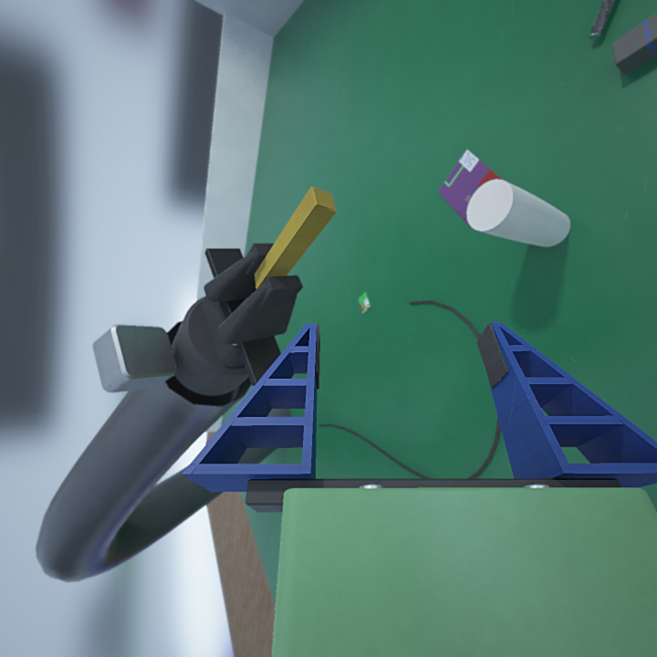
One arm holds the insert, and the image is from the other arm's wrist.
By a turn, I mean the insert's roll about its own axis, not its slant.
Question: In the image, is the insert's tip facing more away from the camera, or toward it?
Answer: toward
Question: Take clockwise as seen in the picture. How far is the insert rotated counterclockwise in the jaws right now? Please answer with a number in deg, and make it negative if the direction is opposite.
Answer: -14.7
